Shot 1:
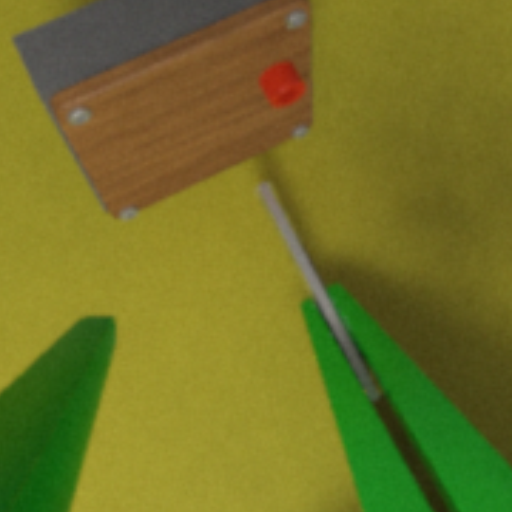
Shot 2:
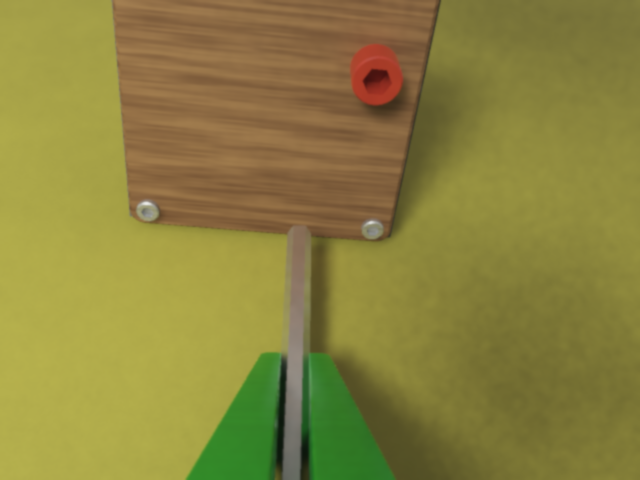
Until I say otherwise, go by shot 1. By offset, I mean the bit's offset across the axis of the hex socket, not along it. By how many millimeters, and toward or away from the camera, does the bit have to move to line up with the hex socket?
36.4 mm toward the camera.
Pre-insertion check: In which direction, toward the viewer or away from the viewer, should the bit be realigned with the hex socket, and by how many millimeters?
Toward the viewer, 36.4 mm
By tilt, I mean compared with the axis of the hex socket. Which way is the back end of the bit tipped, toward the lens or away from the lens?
Away from the lens
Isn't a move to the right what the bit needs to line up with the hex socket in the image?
Yes
